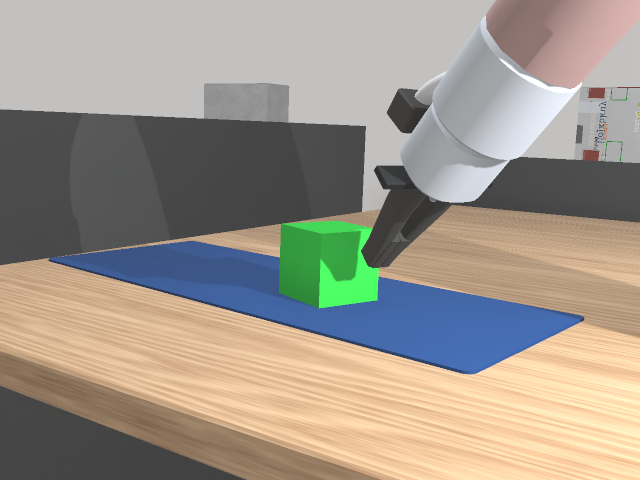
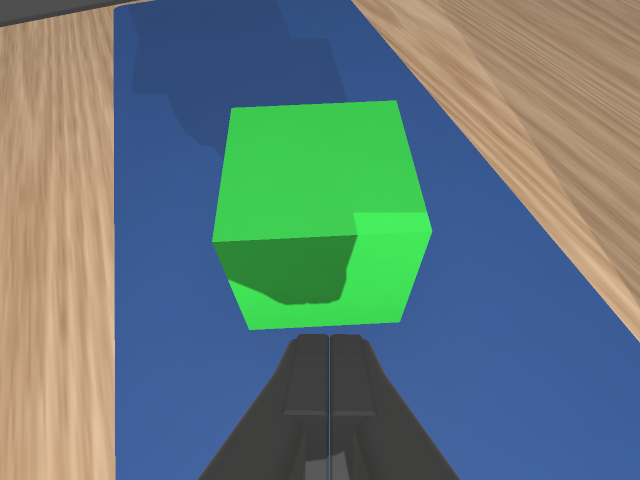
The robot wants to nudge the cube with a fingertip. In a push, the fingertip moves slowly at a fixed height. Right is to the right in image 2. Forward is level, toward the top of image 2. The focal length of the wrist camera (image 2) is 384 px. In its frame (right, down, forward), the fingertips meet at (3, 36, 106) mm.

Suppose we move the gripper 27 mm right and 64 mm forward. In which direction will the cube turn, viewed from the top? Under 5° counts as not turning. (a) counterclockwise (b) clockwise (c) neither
a
